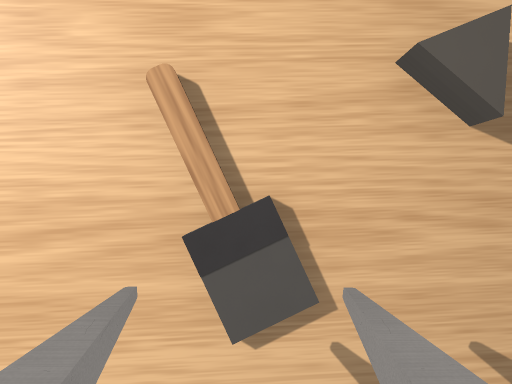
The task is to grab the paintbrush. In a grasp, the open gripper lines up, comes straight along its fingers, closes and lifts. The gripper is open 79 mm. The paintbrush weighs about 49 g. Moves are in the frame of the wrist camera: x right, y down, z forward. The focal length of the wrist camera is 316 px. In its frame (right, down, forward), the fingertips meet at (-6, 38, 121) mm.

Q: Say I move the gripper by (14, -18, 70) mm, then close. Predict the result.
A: A finger hits the paintbrush on the way in.

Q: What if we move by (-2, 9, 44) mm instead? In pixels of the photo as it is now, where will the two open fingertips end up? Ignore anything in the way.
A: (164, 281) and (316, 282)

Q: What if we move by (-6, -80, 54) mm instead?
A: (163, 114) and (305, 118)

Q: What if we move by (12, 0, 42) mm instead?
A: (192, 265) and (344, 266)

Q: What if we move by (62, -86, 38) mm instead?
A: (289, 95) and (443, 100)

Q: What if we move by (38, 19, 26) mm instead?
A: (241, 314) and (408, 314)

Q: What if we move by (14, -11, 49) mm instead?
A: (198, 241) and (344, 242)

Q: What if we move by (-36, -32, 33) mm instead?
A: (87, 204) and (250, 206)

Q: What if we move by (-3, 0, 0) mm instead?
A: (128, 291) and (334, 292)
